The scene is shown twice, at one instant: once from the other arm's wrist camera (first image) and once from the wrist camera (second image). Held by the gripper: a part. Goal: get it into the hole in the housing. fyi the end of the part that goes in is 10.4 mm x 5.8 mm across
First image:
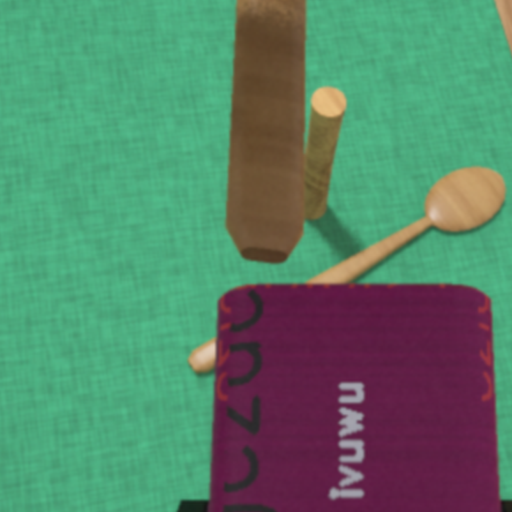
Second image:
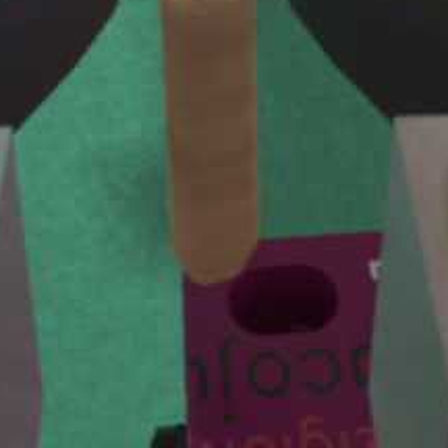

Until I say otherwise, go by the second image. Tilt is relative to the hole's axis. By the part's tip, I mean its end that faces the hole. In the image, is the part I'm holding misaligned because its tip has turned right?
Yes
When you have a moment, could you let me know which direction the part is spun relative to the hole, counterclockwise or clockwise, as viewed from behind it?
Counterclockwise
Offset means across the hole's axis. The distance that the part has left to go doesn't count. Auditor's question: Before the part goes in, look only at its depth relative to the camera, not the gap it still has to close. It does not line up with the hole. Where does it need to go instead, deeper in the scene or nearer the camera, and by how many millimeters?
Deeper in the scene, 3.7 mm
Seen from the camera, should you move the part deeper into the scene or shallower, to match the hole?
Deeper
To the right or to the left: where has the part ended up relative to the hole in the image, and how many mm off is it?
To the left, 8.0 mm
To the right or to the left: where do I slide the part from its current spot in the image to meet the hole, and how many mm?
To the right, 8.0 mm
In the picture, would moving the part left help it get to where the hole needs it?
No
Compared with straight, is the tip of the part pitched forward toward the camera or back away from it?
The tip is pitched forward toward the camera.
